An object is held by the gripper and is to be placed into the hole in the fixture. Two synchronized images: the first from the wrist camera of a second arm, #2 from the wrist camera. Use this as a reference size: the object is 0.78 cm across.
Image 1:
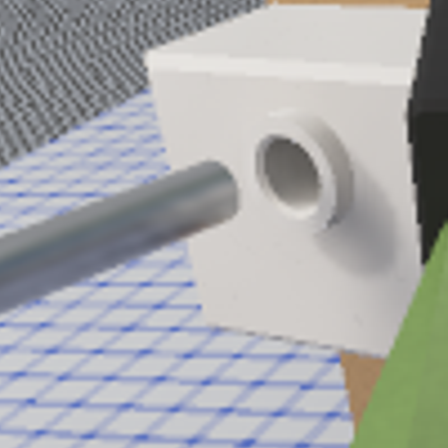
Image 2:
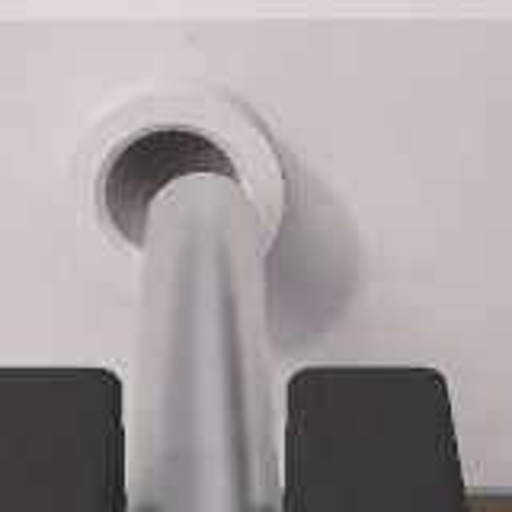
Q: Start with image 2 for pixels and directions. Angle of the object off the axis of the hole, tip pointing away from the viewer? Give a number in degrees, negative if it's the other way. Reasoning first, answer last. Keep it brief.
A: Tip at (202, 229)
30 mm back along its center line: (203, 407)
If it were straight, that would be at (202, 439)
The difference has a component of 31.7 px toward the viewer
At about 15.98 px/mm, that's 31.7 / 15.98 = 2.0 mm
Its rear end leans asin(2.0 / 30) = 4° that way, so its tip points away from the viewer
Answer: 4
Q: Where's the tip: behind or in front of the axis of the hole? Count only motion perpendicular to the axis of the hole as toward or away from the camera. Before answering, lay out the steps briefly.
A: Image 2: tip at (202, 229), hole at (173, 199)
Image 1: tip at (216, 191), hole at (287, 176)
Let g be the gap along the axis, d the offset away from image 2's camera, and s the offset to the right in image 2
s ≈ 2.1 mm
In image 2 it looks 1.9 mm out along the axis: 0.38 g + 0.93 d - 0.01 s = 1.9
In image 1 it looks 8.2 mm out along the axis: 0.76 g + 0.26 d - 0.59 s = 8.2
Solving: g = 13.6 mm, d = -3.5 mm
Answer: In front
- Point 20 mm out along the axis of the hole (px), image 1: (168, 235)
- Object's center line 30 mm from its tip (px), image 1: (5, 273)
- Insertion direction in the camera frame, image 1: [0.53, -0.33, 0.78]
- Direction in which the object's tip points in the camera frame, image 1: [0.53, -0.26, 0.80]
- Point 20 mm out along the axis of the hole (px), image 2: (170, 316)
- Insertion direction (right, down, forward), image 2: [0.00, -0.54, 0.84]
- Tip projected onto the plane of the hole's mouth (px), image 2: (202, 155)
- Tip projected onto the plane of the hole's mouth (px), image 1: (294, 153)
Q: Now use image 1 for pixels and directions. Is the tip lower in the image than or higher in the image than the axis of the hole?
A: Higher
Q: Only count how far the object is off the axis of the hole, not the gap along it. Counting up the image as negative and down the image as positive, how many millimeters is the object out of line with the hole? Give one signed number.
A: -2.2 mm
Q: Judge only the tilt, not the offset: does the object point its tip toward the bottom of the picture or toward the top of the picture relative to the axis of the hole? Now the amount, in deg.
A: Down, 3 degrees
